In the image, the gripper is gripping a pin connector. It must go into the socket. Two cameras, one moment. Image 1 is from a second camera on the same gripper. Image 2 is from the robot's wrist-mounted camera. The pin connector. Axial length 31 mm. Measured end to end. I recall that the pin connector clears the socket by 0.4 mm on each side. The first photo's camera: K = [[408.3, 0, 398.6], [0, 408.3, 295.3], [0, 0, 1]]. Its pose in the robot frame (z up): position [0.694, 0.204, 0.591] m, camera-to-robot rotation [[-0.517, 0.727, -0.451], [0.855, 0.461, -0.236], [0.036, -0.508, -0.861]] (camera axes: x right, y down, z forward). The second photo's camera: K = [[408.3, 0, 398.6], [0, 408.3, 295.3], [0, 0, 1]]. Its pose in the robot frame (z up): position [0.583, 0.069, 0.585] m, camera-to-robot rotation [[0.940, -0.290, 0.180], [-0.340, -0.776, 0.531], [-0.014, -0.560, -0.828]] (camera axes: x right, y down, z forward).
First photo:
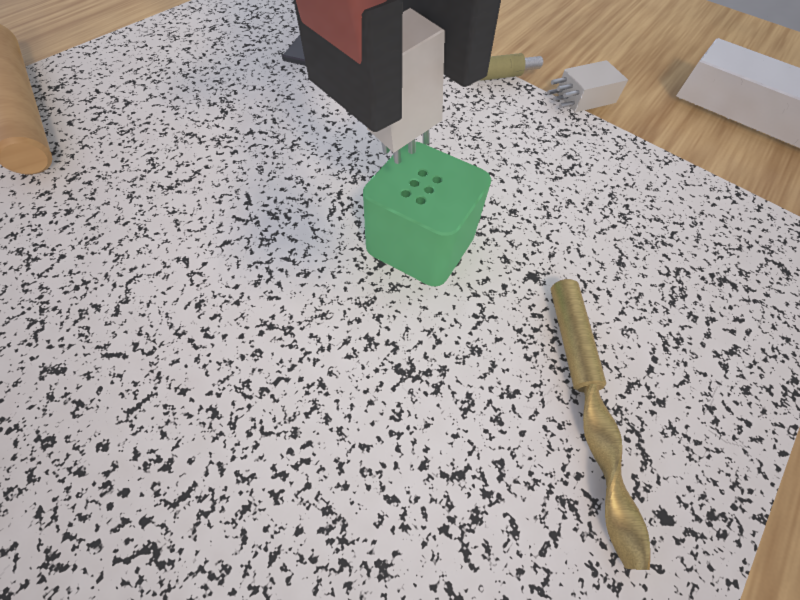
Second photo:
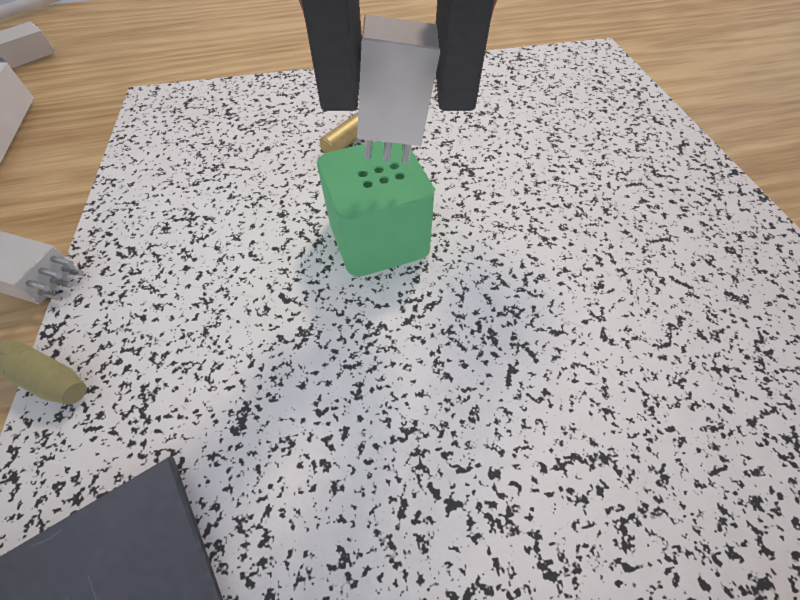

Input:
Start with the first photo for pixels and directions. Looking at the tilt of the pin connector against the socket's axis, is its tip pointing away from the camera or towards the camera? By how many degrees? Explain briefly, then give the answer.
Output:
Tip at [406, 146]
10 mm back along its center line: [403, 116]
If it were straight, that would be at [408, 114]
The difference has a component of 2.4 px towards the camera
At about 2.49 px/mm, that's 2.4 / 2.49 = 1.0 mm
Its upper end leans asin(1.0 / 10) = 6° that way, so its tip points away from the camera
Answer: away, 6°

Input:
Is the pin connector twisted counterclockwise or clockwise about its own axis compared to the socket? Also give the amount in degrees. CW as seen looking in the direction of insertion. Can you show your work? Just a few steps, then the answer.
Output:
Across its tip, its midline runs from [390, 157] to [422, 135]
Matched to the socket, that would run from [395, 160] to [416, 132]
So it's rolled about 20° clockwise
Answer: clockwise, 20°

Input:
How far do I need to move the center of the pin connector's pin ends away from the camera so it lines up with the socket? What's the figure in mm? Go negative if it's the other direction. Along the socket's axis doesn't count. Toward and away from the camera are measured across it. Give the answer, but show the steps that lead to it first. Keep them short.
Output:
The first photo: tip at [406, 146], socket at [421, 185]
The second photo: tip at [386, 152], socket at [381, 174]
Let g be the gap along the axis, d the offset away from the first photo's camera, and s the offset to the right in the first photo
s ≈ -5.4 mm
In the first photo it looks 10.1 mm out along the axis: 0.72 g + 0.7 d + 0.02 s = 10.1
In the second photo it looks 5.6 mm out along the axis: 0.77 g - 0.43 d + 0.47 s = 5.6
Solving: g = 11.9 mm, d = 2.4 mm
Answer: -2.4

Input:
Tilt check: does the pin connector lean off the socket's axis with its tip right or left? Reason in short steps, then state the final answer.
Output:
Tip at [406, 146]
10 mm back along its center line: [403, 116]
If it were straight, that would be at [408, 114]
The difference has a component of 4.1 px left
At about 3.92 px/mm, that's 4.1 / 3.92 = 1.0 mm
Its upper end leans asin(1.0 / 10) = 6° that way, so its tip points right
Answer: right
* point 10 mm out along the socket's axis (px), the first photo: [424, 159]
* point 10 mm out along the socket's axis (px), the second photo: [379, 146]
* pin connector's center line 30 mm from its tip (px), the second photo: [401, 34]
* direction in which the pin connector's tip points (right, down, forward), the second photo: [-0.13, 0.55, 0.82]
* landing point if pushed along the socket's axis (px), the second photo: [388, 186]
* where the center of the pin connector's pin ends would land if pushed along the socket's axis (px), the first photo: [404, 178]

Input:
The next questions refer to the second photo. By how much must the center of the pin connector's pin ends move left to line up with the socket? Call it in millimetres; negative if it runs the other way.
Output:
2.0
